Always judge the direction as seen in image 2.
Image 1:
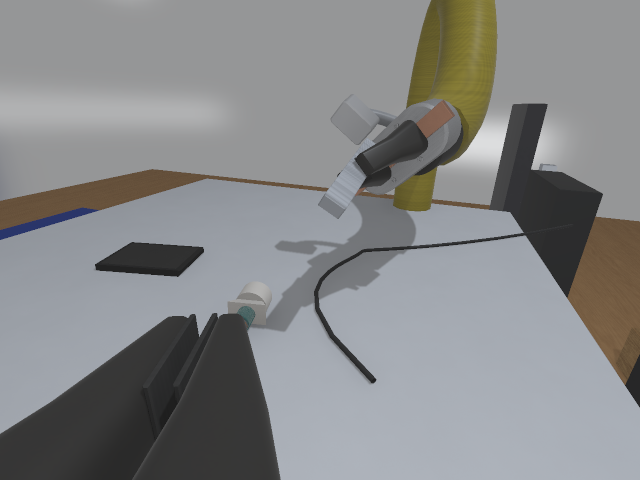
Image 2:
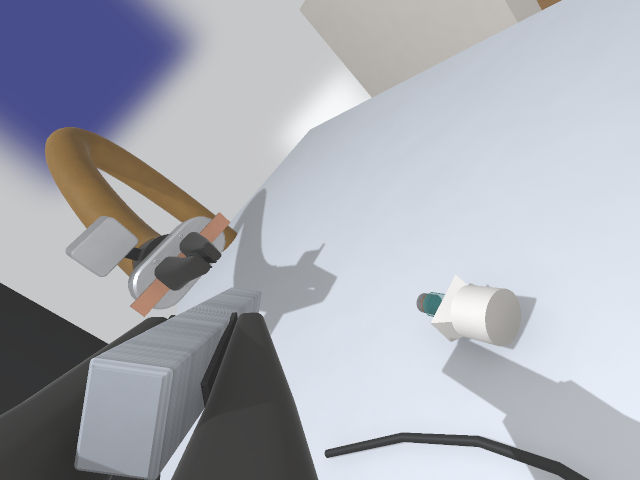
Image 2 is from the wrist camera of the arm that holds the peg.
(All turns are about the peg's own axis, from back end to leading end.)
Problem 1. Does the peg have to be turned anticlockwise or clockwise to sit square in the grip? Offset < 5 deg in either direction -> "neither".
Anticlockwise

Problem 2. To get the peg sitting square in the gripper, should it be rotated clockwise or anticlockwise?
Anticlockwise
